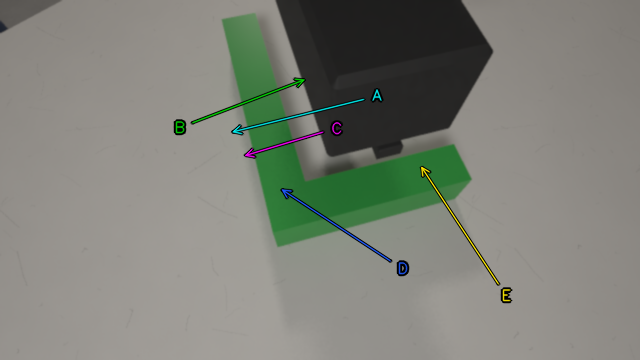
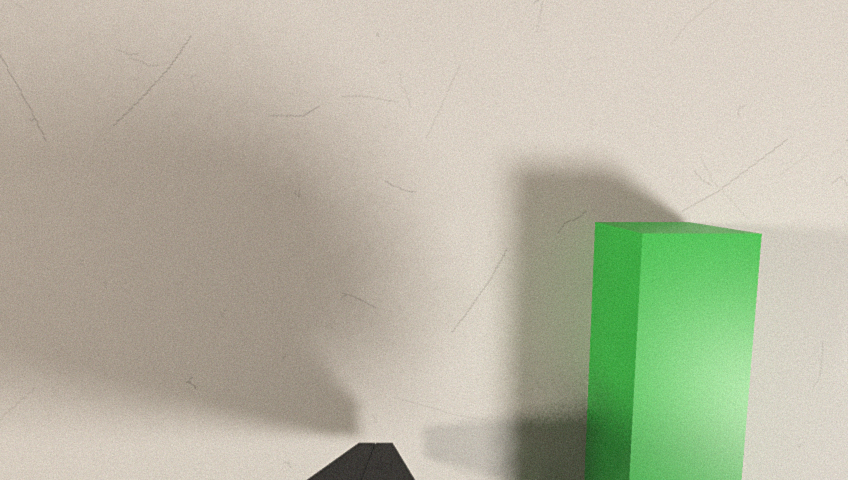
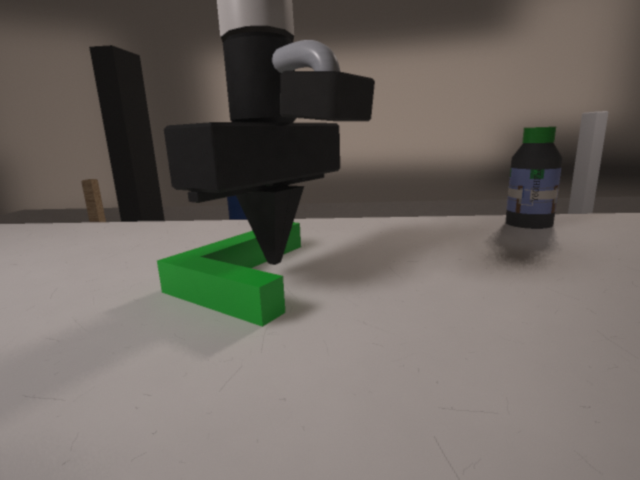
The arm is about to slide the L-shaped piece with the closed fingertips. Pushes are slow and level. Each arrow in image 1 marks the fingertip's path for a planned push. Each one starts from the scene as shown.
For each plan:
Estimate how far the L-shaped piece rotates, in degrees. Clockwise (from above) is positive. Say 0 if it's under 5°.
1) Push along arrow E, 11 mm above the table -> -11
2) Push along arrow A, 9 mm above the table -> -18
